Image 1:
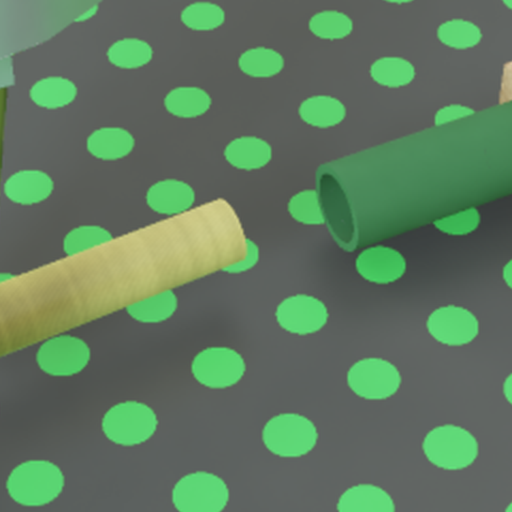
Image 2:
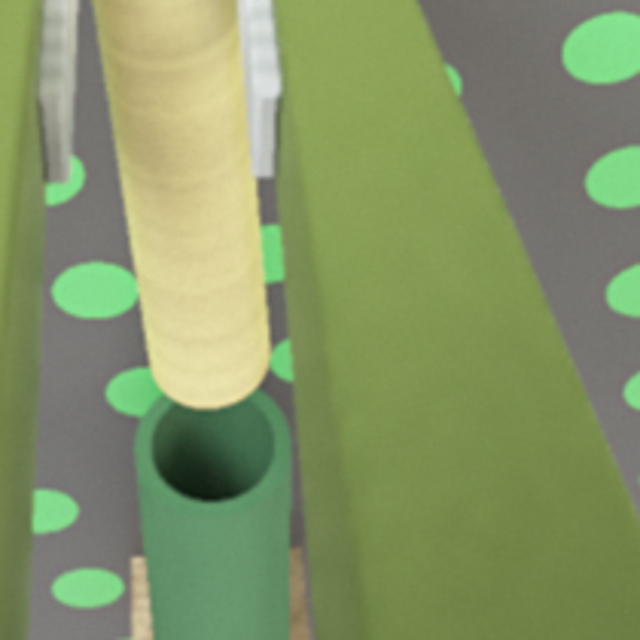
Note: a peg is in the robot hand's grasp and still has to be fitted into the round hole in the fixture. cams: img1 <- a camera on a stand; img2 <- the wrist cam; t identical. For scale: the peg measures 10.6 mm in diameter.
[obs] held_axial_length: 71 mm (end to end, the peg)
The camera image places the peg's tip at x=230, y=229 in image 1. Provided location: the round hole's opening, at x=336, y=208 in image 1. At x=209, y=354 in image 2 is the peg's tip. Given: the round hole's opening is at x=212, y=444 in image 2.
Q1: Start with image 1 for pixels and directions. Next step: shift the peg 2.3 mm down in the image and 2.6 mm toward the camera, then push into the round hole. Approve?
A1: No. That move goes the wrong way. Tilt the peg's rear end 2 degrees up in the image, pivoting on its tip. Shift the peg 2.3 mm down in the image and 2.6 mm away from the camera. Then guide it straight in.
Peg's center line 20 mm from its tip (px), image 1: x=118, y=273
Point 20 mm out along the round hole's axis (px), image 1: x=228, y=246
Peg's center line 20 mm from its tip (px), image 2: x=191, y=205
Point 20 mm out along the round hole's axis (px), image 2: x=207, y=317
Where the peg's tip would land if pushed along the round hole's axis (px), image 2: x=215, y=477
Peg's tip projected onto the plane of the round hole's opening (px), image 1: x=337, y=193
